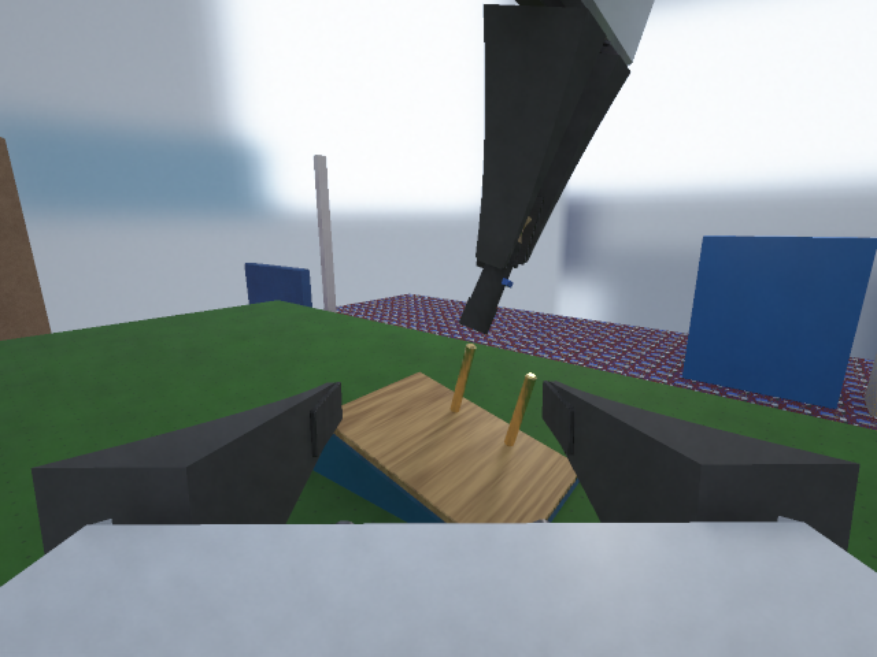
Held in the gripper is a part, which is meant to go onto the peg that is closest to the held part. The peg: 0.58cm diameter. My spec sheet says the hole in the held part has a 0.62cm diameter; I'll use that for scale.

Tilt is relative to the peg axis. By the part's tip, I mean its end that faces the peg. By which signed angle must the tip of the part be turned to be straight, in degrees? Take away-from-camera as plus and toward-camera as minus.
+19°
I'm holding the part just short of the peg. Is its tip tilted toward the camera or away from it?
Toward the camera.
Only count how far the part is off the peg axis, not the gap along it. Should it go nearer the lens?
Yes
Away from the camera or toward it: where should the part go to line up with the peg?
Toward it
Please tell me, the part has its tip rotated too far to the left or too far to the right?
Too far to the left.
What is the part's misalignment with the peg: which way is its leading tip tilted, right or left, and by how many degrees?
Left, 8 degrees
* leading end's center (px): (472, 328)
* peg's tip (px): (471, 344)
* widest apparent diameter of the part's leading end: 31 px
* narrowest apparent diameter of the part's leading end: 1 px
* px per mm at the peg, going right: 1.8
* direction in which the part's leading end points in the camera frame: [-0.38, 0.92, 0.07]
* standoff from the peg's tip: 8.5 mm
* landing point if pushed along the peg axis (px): (469, 342)
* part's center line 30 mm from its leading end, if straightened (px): (485, 278)
